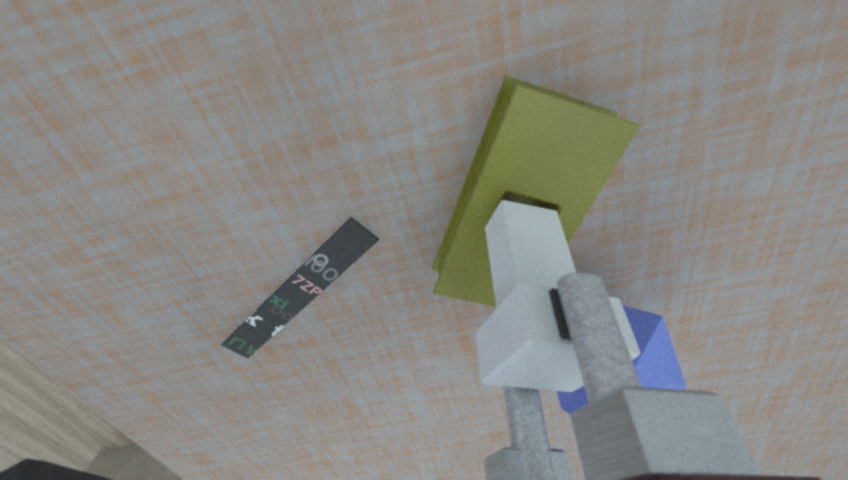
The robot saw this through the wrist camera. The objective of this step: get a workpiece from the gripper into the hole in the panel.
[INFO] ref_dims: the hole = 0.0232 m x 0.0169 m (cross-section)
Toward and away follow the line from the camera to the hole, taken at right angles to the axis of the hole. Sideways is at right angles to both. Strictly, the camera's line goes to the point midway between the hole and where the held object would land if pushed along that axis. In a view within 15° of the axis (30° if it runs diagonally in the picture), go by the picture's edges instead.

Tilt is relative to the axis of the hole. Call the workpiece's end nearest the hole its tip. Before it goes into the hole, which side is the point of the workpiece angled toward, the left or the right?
It's angled toward the right.
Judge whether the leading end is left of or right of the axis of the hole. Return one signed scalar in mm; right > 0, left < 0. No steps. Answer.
-1.7
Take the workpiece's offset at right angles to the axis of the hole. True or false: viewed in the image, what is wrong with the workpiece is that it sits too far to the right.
False
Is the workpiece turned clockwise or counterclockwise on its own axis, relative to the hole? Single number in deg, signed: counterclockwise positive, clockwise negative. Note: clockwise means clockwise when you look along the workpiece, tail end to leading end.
2
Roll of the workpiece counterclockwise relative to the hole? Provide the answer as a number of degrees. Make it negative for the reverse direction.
2
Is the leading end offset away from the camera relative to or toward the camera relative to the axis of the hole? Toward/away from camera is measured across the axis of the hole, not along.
Toward
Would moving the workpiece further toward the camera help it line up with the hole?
No
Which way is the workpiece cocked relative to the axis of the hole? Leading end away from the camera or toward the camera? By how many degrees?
15° toward
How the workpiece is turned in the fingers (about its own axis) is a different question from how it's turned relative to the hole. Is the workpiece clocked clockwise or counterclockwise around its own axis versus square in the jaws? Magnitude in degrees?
4° clockwise
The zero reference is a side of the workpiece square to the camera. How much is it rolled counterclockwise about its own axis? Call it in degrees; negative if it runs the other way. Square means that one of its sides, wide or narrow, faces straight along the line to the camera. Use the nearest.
-35
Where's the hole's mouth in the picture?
(524, 218)
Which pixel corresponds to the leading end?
(520, 220)
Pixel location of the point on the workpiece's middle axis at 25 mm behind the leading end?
(532, 274)
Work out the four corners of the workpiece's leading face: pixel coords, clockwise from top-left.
(501, 199), (558, 211), (536, 238), (484, 228)
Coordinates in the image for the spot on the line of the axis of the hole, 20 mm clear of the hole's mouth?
(538, 246)
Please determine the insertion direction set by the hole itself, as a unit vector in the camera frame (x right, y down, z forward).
[-0.01, -0.54, 0.84]
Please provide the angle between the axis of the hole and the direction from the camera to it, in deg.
33
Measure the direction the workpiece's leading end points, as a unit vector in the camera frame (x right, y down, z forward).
[0.00, -0.77, 0.63]
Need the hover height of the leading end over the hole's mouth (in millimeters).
3.3
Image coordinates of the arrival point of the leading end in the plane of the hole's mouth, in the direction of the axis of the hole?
(518, 216)
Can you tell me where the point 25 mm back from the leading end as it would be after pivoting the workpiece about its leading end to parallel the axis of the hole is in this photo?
(538, 258)
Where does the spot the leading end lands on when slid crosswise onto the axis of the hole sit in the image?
(526, 222)
